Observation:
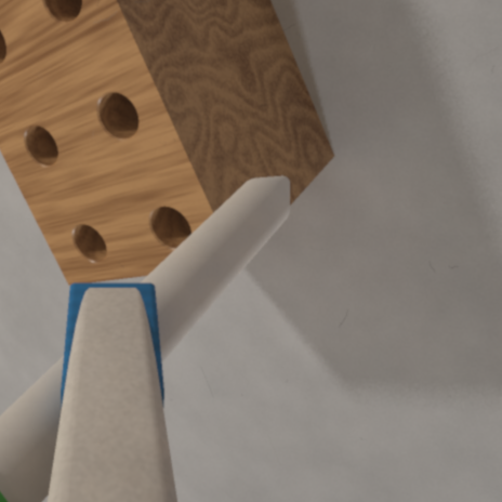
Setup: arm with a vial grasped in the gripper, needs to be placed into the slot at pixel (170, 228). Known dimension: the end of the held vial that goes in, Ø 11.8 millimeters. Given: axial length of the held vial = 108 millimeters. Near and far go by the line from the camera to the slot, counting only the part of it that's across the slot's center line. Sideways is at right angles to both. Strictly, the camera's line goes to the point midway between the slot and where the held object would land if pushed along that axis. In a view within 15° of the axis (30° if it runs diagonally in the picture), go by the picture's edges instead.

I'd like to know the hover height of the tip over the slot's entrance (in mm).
0.2 mm
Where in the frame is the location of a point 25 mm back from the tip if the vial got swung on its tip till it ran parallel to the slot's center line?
(234, 232)
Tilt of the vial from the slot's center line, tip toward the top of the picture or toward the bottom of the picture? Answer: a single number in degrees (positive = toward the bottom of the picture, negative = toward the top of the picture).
0
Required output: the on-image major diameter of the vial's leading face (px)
13 px
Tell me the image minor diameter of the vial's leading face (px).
11 px
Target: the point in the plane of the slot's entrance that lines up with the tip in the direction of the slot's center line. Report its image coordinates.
(284, 181)
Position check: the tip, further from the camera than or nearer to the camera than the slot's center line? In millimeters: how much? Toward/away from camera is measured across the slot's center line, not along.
nearer, 37.7 mm
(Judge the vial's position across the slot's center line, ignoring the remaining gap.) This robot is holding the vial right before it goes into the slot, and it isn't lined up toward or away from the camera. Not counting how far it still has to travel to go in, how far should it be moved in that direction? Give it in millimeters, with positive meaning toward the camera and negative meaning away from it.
-37.7 mm
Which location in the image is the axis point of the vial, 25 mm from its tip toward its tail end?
(234, 233)
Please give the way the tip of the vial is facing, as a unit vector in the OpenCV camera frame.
[0.59, -0.42, 0.69]
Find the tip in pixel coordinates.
(283, 181)
